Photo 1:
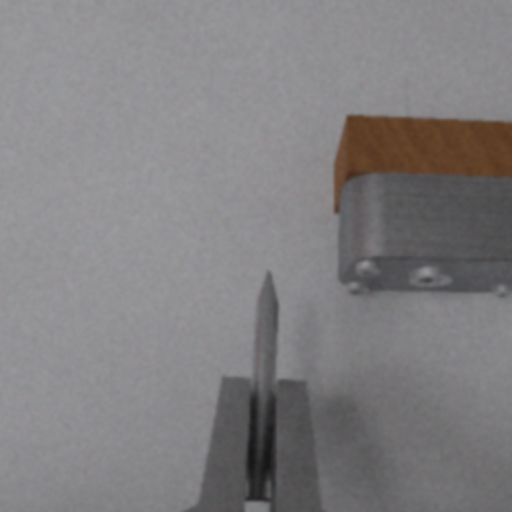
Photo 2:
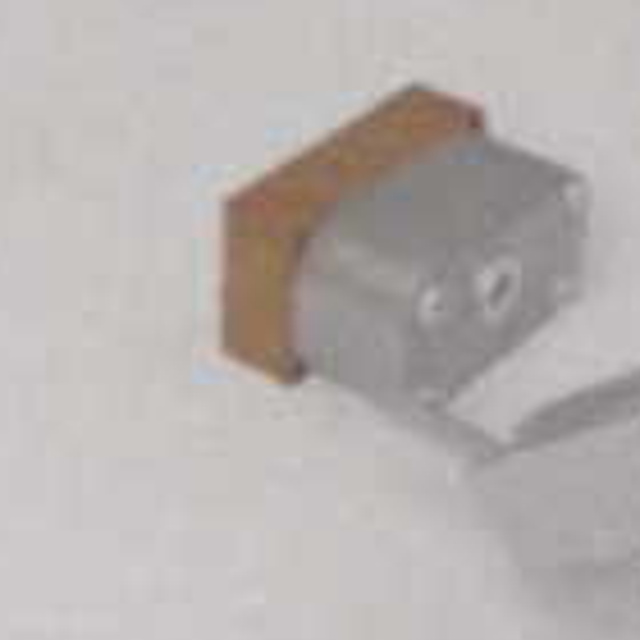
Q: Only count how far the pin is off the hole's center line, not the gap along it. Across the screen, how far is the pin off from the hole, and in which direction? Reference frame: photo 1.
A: 39.0 mm to the left
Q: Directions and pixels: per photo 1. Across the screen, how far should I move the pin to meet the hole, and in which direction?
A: 39.0 mm to the right
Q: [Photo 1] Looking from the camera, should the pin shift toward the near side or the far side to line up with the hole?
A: Far side
